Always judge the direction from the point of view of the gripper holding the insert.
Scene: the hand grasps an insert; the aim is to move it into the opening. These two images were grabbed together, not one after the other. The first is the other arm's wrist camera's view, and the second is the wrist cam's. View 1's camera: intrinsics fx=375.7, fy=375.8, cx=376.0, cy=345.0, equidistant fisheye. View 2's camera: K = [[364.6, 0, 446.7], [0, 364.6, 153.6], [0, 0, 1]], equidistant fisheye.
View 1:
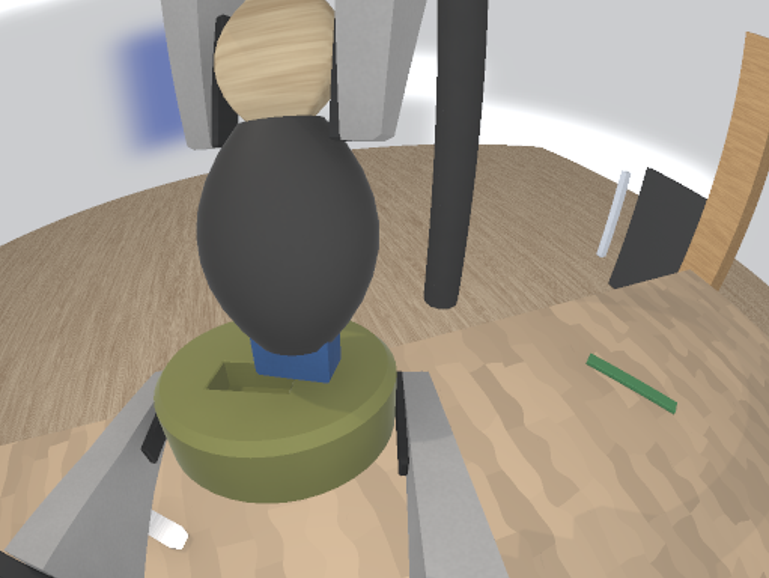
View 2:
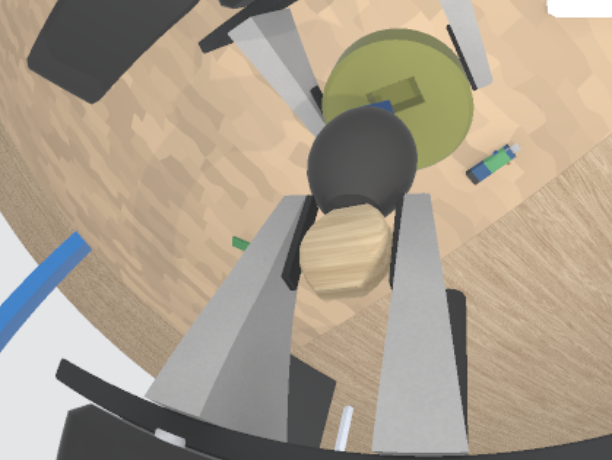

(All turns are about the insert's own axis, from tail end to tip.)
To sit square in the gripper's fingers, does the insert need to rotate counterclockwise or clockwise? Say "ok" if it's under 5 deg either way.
Clockwise
